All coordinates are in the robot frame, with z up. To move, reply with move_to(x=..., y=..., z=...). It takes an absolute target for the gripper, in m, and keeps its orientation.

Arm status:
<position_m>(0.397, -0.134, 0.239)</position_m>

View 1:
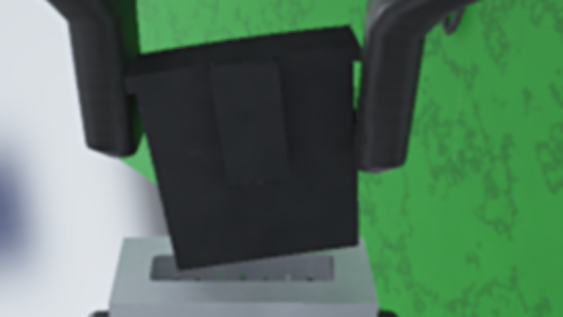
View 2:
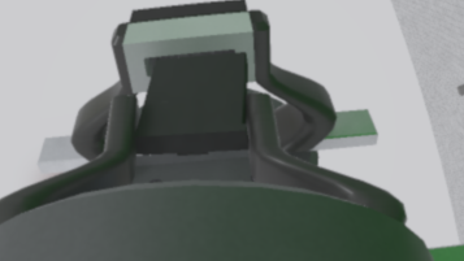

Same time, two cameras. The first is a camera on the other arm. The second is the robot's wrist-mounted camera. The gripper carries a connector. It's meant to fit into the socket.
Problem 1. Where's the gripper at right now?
(0.397, -0.134, 0.239)
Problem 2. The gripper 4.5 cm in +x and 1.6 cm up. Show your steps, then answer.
Now at (0.397, -0.134, 0.239)
Move by (0.045, 0.000, 0.016)
x: 0.397 + 0.045 = 0.442
y: -0.134 + 0.000 = -0.134
z: 0.239 + 0.016 = 0.255
Answer: move_to(x=0.442, y=-0.134, z=0.255)
